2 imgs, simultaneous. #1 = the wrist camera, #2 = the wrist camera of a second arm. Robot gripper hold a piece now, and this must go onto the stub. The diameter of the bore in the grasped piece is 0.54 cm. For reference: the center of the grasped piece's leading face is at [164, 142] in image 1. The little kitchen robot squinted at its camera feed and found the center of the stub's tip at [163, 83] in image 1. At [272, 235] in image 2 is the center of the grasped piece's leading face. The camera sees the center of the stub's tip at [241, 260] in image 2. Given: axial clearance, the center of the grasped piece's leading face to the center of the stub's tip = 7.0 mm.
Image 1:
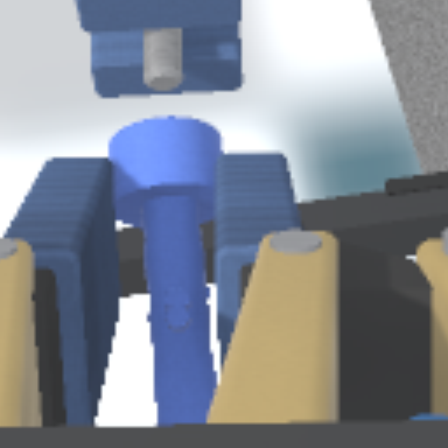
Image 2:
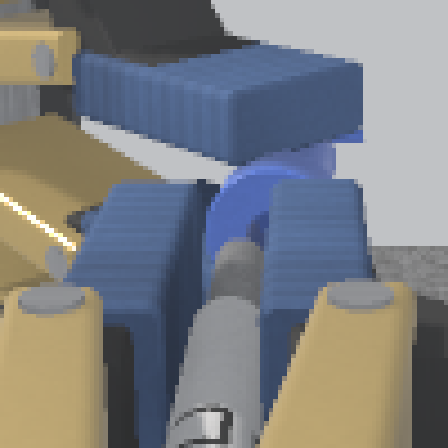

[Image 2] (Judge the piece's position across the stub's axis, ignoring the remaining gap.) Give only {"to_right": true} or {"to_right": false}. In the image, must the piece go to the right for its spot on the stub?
{"to_right": false}
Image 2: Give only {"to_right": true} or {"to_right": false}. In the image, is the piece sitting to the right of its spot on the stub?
{"to_right": true}
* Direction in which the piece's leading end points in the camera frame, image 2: [-0.11, 0.14, -0.98]
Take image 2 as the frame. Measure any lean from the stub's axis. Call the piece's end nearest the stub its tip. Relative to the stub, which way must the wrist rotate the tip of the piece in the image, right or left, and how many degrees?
Right, 5 degrees
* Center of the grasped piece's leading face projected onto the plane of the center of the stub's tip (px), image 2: [270, 258]
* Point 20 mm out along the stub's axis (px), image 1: [166, 224]
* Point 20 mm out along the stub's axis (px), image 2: [250, 200]
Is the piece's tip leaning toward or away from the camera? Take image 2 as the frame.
It's leaning toward the camera.
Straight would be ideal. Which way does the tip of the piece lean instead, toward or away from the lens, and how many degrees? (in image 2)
Toward the lens, 2°
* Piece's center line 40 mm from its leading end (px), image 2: [304, 153]
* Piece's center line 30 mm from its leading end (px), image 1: [184, 380]
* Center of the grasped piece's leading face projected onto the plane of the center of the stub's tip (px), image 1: [163, 96]
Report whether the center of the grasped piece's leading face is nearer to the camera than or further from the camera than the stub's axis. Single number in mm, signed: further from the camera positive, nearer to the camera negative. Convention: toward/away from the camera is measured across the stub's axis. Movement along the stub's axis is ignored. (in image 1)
+2.9
